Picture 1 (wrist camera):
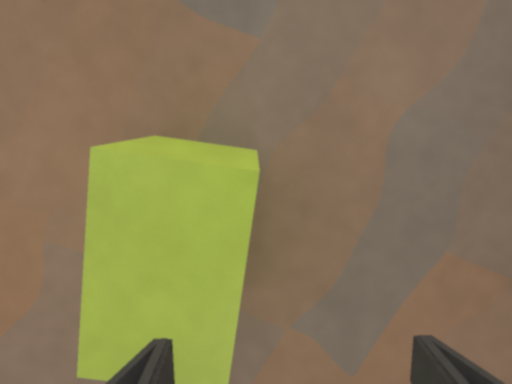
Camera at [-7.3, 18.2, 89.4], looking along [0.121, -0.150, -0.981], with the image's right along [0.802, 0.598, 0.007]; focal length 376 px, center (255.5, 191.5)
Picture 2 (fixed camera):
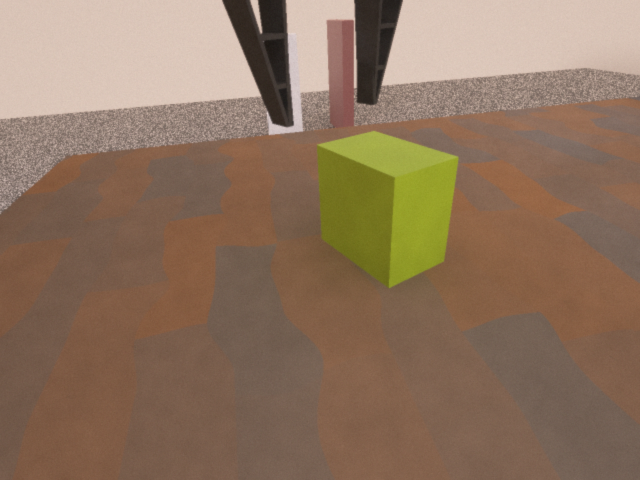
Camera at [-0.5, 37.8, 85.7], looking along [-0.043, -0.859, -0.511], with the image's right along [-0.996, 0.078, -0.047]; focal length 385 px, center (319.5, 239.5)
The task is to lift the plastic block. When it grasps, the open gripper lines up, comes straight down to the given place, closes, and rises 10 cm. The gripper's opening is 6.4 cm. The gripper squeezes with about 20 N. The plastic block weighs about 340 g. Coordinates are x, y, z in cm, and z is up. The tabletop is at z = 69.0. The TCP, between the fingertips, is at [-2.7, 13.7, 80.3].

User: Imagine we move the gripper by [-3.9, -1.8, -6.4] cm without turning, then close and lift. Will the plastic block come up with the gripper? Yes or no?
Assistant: Yes

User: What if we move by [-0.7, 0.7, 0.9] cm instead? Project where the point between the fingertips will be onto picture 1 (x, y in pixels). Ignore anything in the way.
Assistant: [290, 349]

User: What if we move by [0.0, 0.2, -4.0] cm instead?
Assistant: [284, 289]

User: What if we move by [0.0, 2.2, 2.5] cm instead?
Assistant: [375, 359]

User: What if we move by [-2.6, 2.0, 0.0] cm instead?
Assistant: [260, 249]

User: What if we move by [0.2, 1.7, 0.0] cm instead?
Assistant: [336, 318]
